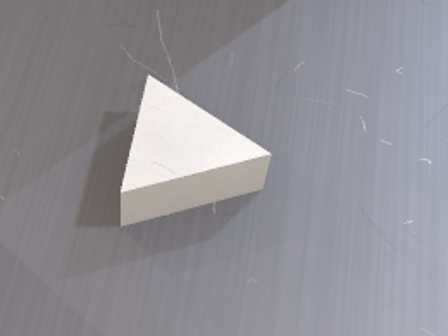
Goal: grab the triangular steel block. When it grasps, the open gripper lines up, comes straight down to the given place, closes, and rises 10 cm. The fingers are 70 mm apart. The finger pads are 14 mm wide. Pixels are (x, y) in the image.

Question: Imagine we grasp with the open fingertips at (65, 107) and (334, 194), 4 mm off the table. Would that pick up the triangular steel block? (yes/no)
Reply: yes
